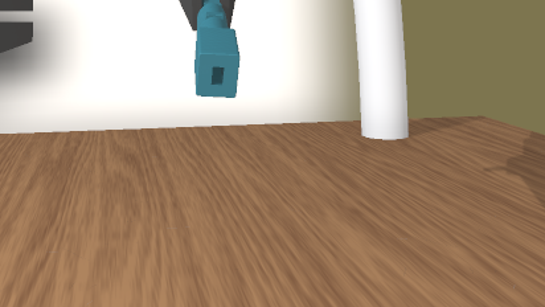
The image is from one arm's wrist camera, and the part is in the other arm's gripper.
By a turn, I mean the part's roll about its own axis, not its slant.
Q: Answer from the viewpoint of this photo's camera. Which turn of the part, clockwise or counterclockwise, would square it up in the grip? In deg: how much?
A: counterclockwise, 5°
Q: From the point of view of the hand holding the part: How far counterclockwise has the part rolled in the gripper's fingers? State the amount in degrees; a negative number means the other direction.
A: 5
